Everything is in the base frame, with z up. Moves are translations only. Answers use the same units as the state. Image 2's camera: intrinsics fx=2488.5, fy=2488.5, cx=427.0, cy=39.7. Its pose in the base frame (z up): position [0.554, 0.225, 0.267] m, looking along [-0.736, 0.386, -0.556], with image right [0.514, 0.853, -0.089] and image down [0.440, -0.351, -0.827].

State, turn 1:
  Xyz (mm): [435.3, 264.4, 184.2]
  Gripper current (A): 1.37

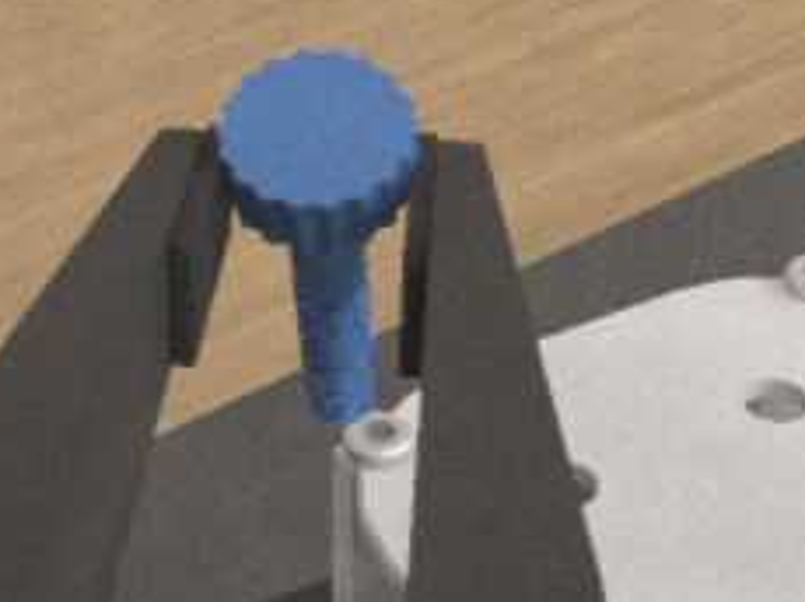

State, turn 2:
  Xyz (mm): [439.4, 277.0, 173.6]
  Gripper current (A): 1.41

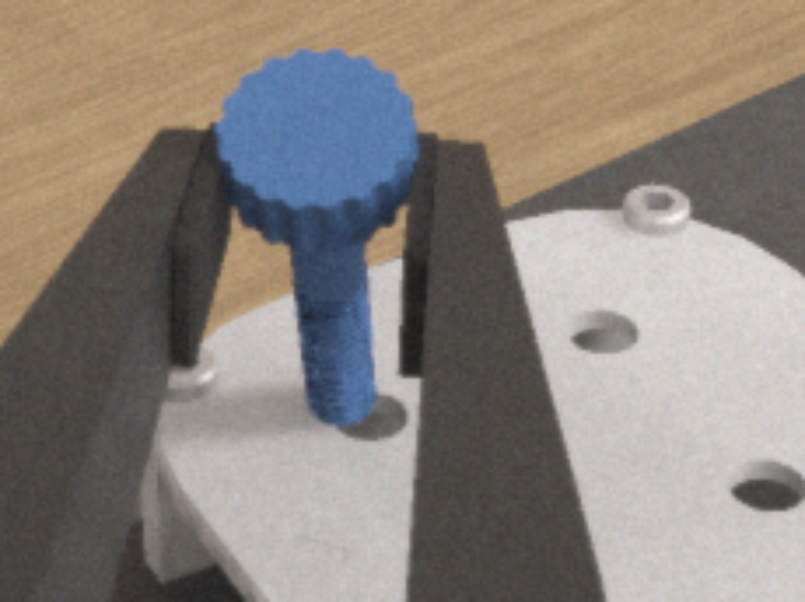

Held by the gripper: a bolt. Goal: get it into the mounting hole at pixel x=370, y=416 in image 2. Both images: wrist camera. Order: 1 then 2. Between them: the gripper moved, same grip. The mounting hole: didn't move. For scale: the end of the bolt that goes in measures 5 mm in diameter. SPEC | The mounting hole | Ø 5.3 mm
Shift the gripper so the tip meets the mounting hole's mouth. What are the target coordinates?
[441.2, 278.2, 172.5]

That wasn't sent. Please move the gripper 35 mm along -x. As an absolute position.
[404.4, 277.0, 173.6]

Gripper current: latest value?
1.41 A
